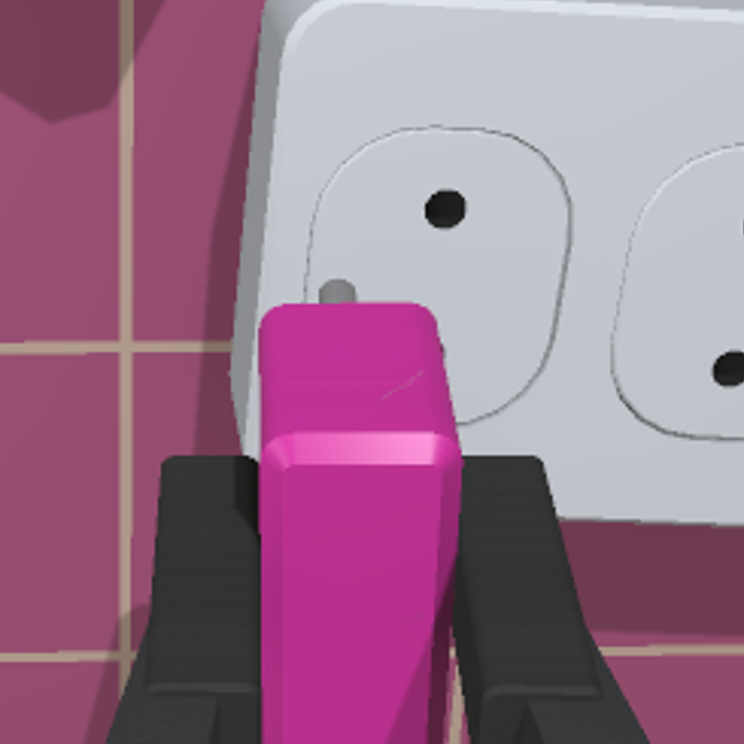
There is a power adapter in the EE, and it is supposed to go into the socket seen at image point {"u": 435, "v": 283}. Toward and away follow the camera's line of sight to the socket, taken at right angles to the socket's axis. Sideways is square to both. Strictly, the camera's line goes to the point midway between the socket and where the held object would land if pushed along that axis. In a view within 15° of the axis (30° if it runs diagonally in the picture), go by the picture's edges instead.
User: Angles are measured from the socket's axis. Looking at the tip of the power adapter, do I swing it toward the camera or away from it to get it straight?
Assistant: Away
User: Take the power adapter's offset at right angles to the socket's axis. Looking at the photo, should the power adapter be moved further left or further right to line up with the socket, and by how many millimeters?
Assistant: Further right, 14.4 mm
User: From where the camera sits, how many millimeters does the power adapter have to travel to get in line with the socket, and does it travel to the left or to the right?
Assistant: 14.4 mm, to the right
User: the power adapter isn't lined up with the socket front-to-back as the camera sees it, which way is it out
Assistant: back, away from the camera
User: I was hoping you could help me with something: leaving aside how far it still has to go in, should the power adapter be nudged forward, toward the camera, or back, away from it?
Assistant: forward
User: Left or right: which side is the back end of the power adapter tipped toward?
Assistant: Left
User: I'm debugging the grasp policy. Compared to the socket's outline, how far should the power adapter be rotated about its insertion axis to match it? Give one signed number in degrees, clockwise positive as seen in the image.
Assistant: 6°
